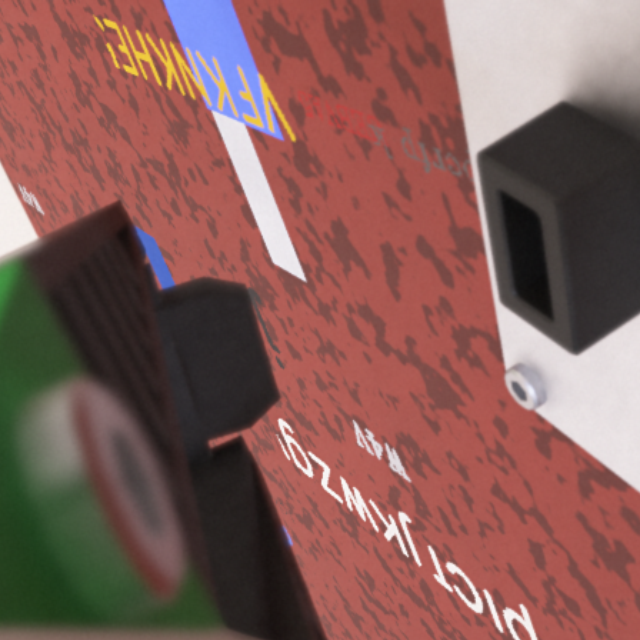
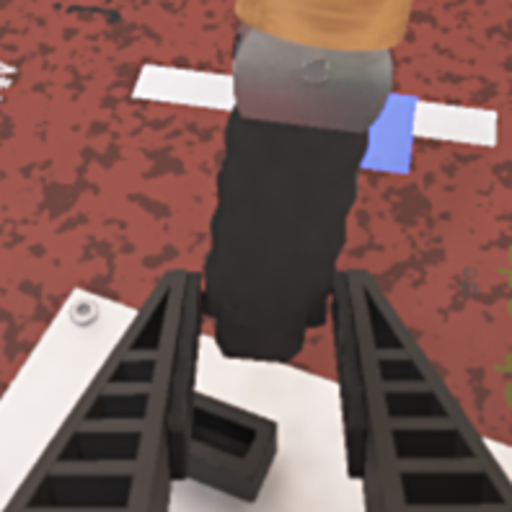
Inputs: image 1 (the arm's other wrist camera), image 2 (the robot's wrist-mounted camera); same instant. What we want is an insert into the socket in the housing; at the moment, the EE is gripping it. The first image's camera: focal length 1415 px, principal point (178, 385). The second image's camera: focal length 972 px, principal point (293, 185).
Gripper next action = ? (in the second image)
Swing the insert's rear end 10° to the left and 18° nearer to the camera, pivoting on its leading end. Twist it 23° clockwise, as seen from its rear end. Shift the insert 7 mm to the left and 1 mm further from the camera. Then slide it straight in.
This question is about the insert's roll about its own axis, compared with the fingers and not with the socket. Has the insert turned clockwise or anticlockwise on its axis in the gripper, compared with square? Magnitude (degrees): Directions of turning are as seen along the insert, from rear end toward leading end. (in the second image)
1° anticlockwise
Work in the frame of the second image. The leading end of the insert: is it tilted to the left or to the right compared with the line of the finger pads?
Left
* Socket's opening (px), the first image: (525, 257)
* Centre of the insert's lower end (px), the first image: (262, 341)
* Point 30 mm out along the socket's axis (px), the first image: (268, 422)
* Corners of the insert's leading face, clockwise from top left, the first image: (244, 282), (249, 295), (281, 399), (275, 384)
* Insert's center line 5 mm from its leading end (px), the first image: (209, 357)
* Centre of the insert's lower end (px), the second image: (254, 352)
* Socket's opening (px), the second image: (215, 430)
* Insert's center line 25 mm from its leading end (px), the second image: (281, 218)
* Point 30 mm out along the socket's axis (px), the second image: (207, 340)
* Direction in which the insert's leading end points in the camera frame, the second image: [-0.17, 0.85, 0.50]
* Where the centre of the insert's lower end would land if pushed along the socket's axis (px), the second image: (256, 432)
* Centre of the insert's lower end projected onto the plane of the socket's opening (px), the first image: (501, 191)
